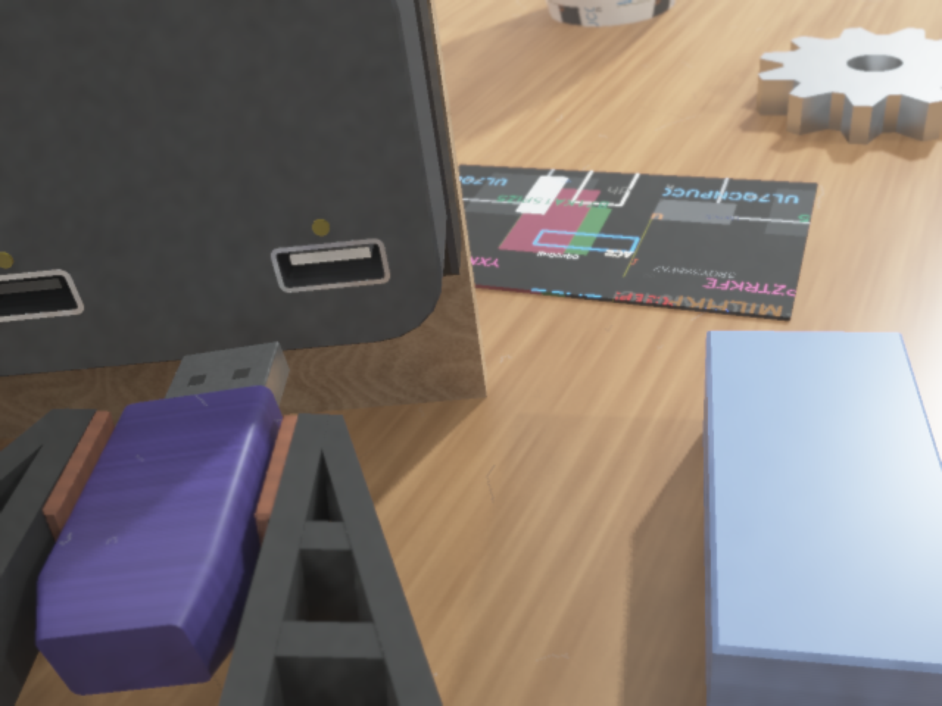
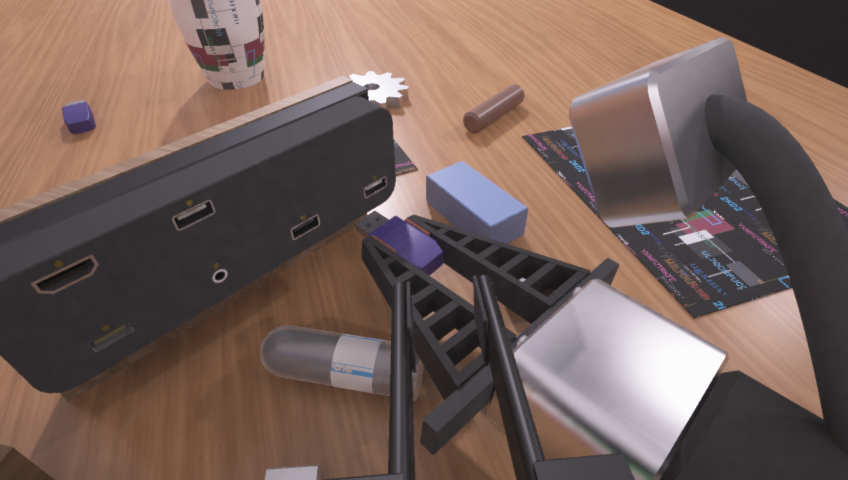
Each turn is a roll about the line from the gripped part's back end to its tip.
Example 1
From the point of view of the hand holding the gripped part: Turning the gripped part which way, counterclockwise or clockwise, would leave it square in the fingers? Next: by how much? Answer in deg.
12° clockwise

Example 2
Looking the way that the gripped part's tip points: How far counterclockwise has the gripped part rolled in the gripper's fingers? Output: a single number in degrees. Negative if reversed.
12

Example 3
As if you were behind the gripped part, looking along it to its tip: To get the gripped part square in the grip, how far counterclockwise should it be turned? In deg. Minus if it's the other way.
-12

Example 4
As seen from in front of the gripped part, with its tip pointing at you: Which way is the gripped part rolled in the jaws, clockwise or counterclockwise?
clockwise
